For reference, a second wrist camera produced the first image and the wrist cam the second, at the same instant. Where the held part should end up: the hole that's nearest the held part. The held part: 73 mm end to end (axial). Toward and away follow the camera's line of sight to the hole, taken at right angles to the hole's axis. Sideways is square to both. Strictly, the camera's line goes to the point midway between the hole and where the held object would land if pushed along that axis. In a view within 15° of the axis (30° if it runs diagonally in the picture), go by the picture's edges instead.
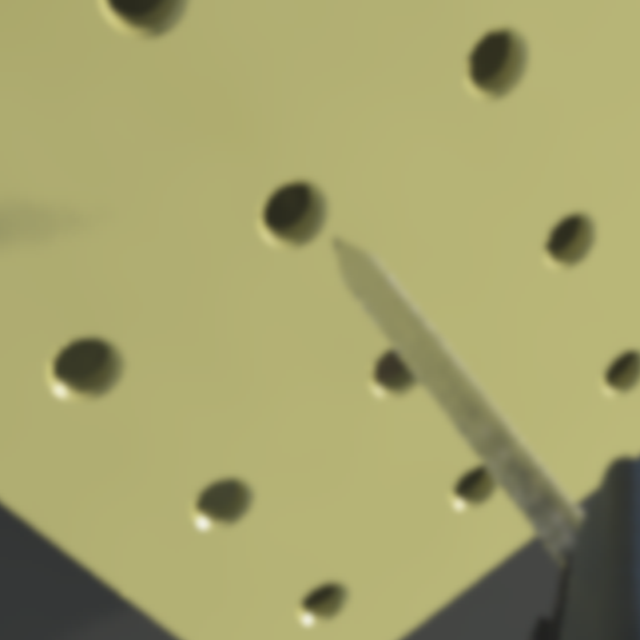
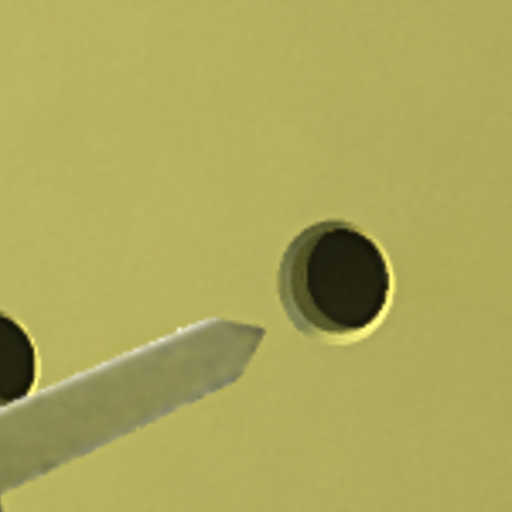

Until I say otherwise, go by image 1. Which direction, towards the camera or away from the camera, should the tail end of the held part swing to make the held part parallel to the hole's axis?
away

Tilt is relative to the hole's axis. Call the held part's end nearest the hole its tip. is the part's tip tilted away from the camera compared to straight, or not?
yes

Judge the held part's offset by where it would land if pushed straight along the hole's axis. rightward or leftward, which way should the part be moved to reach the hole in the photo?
leftward

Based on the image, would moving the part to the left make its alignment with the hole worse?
No

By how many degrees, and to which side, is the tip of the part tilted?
2° to the right

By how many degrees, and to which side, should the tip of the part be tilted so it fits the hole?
2° to the left

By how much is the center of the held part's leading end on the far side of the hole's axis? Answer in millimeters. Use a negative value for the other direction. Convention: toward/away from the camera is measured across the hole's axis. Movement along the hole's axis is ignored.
-1.3

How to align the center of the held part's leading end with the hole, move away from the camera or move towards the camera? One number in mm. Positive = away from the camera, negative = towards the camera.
+1.3
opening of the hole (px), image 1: [293, 214]
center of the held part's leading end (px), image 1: [334, 237]
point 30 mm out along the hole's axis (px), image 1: [443, 389]
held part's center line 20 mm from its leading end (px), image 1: [427, 356]
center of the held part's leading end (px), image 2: [260, 332]
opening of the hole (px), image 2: [335, 283]
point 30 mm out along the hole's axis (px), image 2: [80, 374]
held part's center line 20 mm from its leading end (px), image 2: [101, 405]
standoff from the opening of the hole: 7.7 mm
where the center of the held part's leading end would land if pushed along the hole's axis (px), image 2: [318, 310]
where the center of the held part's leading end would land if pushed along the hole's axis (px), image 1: [298, 196]

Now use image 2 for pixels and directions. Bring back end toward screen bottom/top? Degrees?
Toward screen top, 2°

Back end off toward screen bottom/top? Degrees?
Toward screen bottom, 2°

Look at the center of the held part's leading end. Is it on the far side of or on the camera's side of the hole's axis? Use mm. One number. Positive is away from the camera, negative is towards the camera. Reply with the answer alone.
+1.6

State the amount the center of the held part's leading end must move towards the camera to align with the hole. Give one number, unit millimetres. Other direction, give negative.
+1.6
